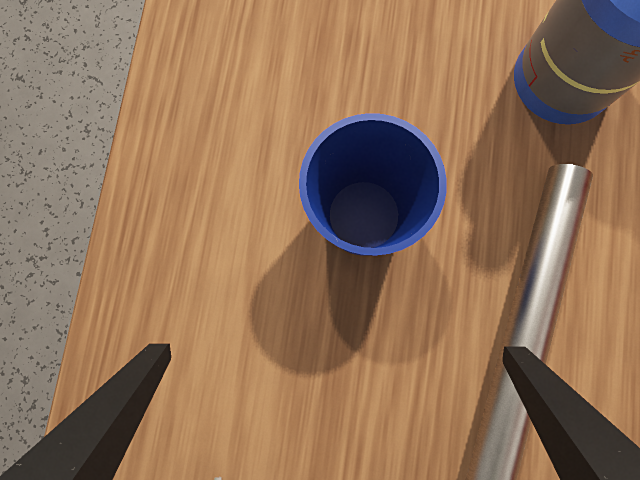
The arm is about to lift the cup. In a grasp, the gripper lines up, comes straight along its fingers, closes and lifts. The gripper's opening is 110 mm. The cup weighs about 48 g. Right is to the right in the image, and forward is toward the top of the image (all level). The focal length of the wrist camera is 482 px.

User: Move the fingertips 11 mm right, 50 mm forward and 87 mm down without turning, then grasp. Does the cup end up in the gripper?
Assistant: No.

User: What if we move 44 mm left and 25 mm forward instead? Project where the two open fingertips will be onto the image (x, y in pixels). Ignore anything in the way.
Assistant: (48, 275) and (366, 277)

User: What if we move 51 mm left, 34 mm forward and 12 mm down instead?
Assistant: (51, 255) and (344, 256)
